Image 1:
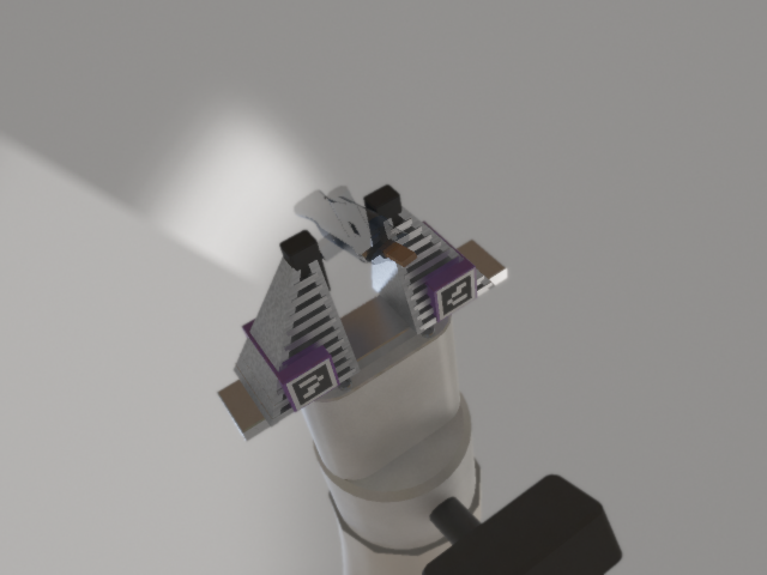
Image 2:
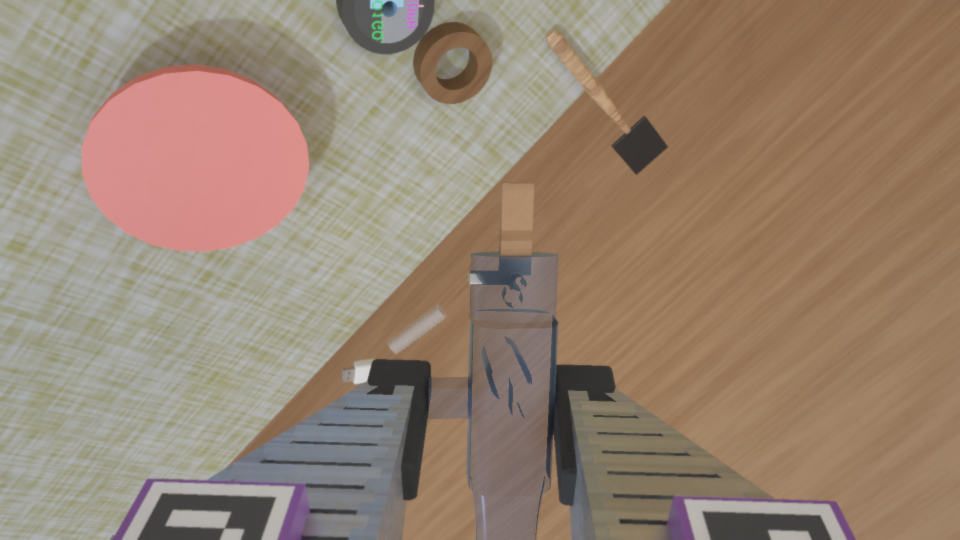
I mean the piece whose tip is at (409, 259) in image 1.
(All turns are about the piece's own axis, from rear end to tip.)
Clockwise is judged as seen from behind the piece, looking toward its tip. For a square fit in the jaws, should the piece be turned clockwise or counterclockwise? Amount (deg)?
Counterclockwise, 6.8°

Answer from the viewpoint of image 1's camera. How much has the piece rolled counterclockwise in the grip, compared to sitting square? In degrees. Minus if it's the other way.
6.8
